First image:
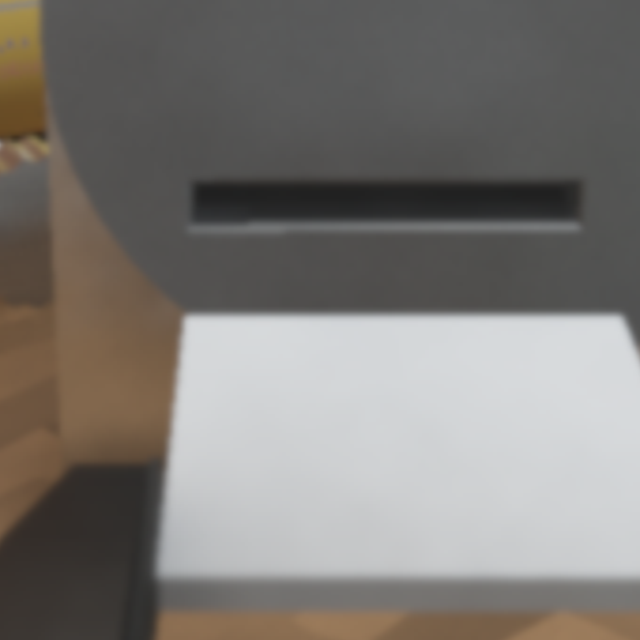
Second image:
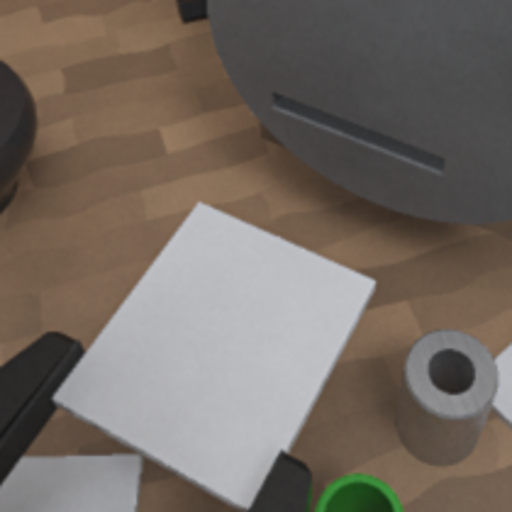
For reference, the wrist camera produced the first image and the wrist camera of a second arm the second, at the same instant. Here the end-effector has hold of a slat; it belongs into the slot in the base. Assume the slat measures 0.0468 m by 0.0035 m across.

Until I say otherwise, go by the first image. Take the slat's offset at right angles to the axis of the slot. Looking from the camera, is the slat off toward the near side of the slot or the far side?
Far side
